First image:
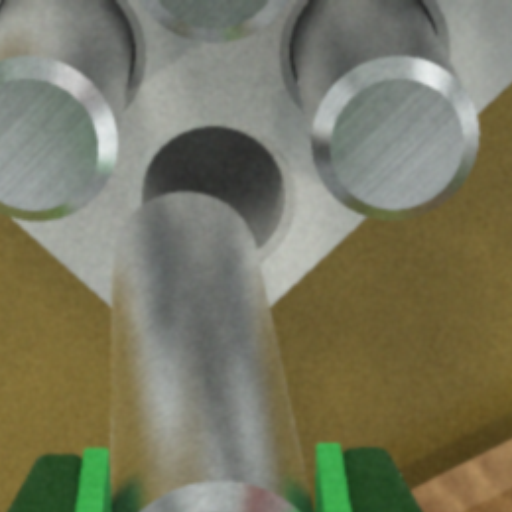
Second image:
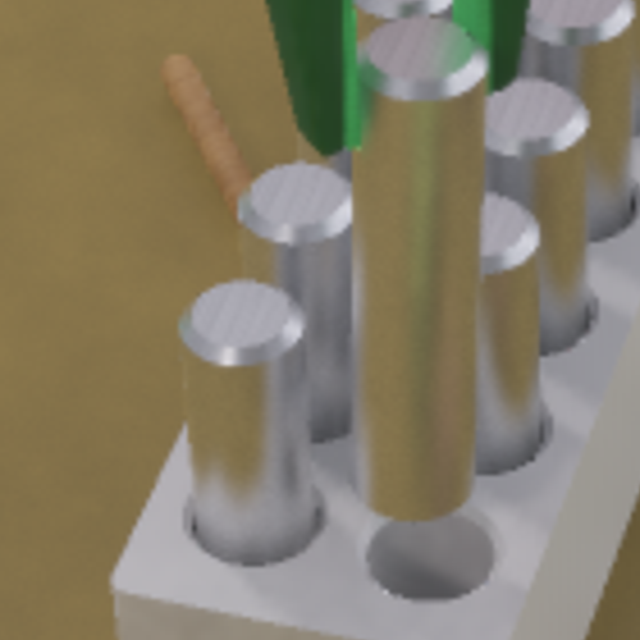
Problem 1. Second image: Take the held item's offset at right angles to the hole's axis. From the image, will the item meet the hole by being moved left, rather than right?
No

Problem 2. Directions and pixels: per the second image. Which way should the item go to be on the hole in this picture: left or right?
right

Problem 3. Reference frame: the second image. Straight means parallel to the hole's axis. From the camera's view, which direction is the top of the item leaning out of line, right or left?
Right

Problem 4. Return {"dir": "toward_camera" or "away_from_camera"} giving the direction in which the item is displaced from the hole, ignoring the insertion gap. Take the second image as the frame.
{"dir": "toward_camera"}

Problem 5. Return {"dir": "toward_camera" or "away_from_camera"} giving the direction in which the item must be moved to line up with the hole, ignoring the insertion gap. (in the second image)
{"dir": "away_from_camera"}
